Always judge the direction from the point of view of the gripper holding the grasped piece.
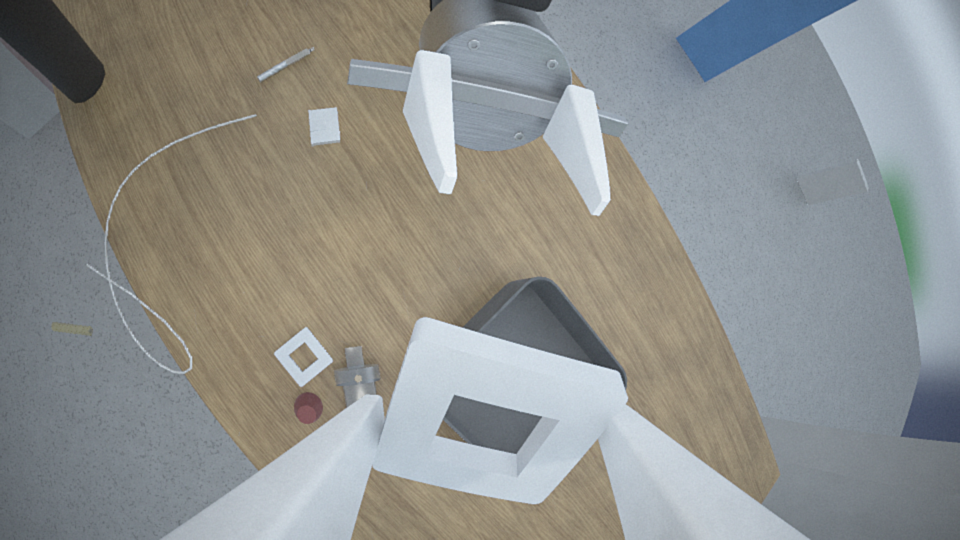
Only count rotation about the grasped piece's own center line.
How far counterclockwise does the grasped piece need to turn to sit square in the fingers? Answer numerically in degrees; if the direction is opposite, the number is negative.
20

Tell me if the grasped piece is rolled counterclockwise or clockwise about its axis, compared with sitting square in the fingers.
Clockwise

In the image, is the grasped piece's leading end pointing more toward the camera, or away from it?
Away
